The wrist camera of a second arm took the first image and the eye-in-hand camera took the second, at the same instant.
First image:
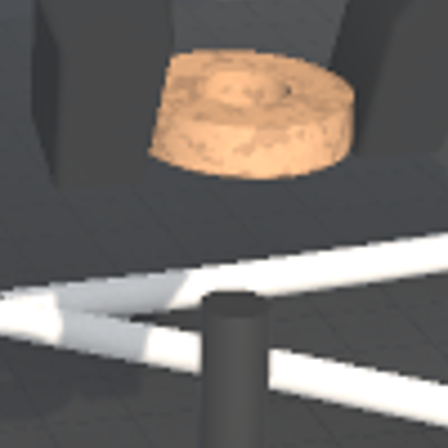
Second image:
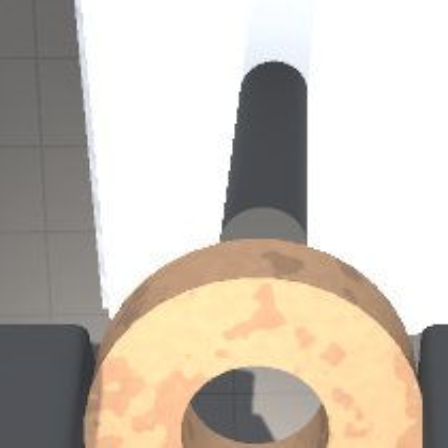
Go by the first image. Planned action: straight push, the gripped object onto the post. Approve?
Yes. It's lined up and straight, so slide it straight on.
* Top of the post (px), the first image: [235, 303]
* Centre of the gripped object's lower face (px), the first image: [239, 138]
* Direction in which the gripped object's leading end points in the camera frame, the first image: [0.00, 0.98, 0.21]
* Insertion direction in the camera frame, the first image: [0.02, 0.98, 0.22]
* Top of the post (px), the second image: [263, 248]
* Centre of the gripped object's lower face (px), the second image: [256, 382]
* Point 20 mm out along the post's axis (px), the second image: [251, 418]
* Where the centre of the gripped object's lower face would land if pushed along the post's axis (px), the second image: [265, 250]
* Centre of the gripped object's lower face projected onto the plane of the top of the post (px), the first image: [237, 303]
